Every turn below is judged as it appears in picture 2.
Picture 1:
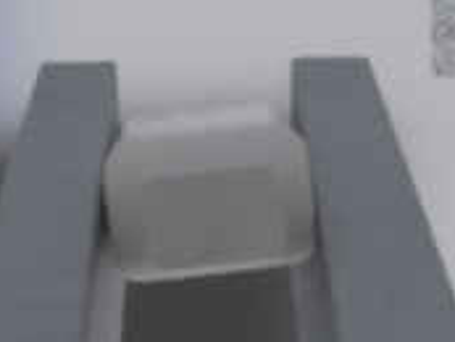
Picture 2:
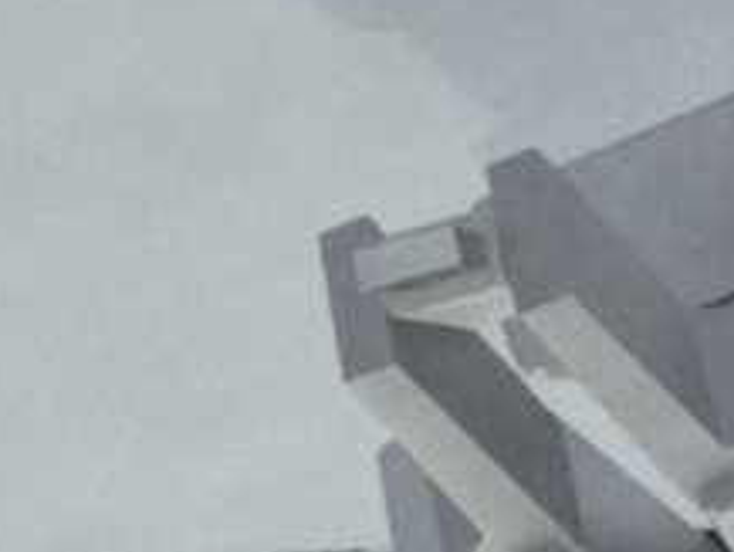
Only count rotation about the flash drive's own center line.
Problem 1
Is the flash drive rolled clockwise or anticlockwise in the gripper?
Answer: clockwise
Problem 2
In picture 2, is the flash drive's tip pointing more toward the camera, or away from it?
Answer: toward
